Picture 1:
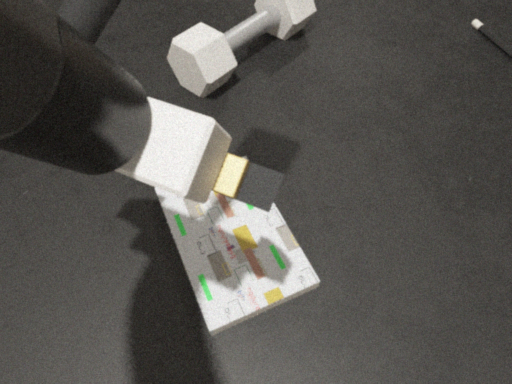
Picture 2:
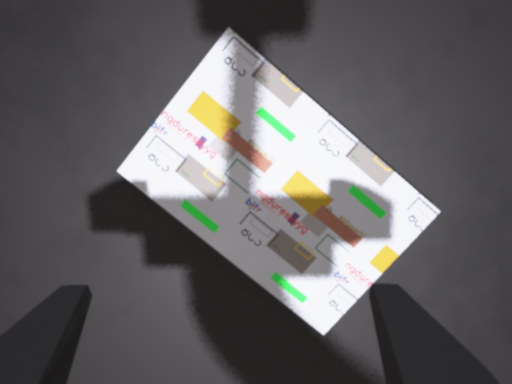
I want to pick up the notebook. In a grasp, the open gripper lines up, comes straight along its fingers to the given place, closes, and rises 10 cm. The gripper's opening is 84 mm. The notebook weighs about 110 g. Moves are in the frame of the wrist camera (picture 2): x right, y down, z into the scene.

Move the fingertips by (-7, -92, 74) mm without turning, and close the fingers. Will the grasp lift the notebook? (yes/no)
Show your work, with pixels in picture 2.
Open fingertips: (137, 61) and (312, 59)
Their height above the table: 9 mm
Way in: clear.
The fingers overlap it by 5 mm from their tips.
They meet a corner or a slope.
That's too steep for friction to hold.
Answer: no
